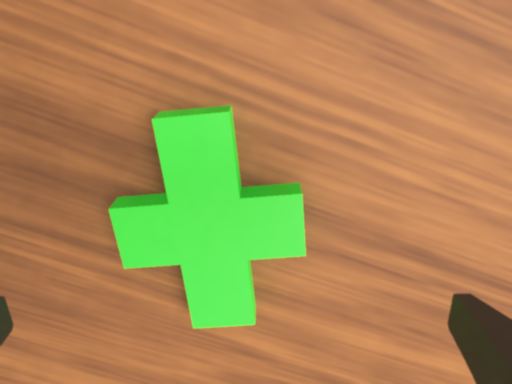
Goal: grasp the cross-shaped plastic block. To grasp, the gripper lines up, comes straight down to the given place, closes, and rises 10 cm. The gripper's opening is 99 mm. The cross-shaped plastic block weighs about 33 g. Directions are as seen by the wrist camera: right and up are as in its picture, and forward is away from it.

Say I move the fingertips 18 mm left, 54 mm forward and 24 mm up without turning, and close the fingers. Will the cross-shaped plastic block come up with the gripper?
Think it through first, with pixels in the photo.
Open fingertips: [48, 200] and [327, 197]
Their height above the table: 14 mm
Way in: clear.
Between the pads: nothing. They close 3 mm short of it.
Answer: No.

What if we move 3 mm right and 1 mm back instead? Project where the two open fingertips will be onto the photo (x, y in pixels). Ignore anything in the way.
[17, 312] and [465, 310]

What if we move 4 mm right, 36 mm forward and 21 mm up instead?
[88, 212] and [408, 208]
